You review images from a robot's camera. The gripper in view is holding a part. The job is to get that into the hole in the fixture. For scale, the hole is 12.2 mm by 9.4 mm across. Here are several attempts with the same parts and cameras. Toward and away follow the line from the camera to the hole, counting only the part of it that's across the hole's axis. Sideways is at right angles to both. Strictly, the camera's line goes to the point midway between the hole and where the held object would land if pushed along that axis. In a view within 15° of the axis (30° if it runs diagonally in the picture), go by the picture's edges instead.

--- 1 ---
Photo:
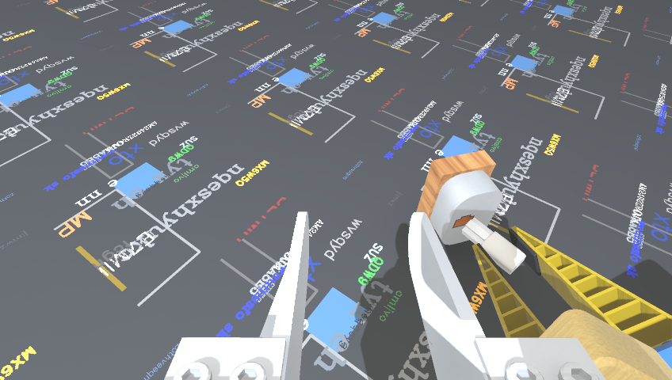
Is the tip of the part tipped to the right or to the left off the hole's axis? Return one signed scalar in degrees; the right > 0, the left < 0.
-18

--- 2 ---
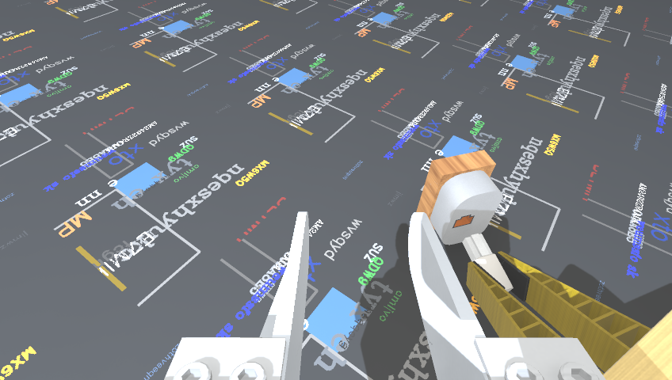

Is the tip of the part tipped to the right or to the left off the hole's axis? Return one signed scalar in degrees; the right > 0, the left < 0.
5

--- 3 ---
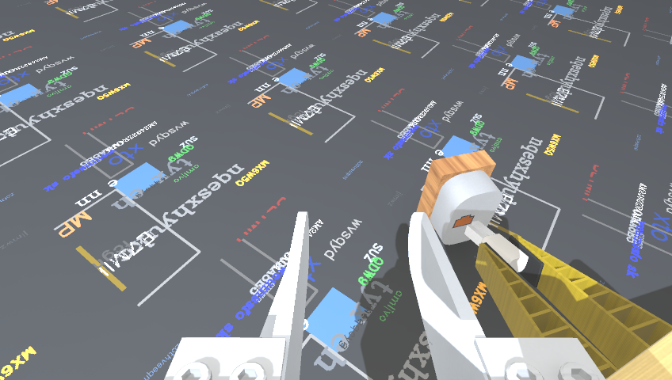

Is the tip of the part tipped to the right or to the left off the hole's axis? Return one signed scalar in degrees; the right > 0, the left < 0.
-14
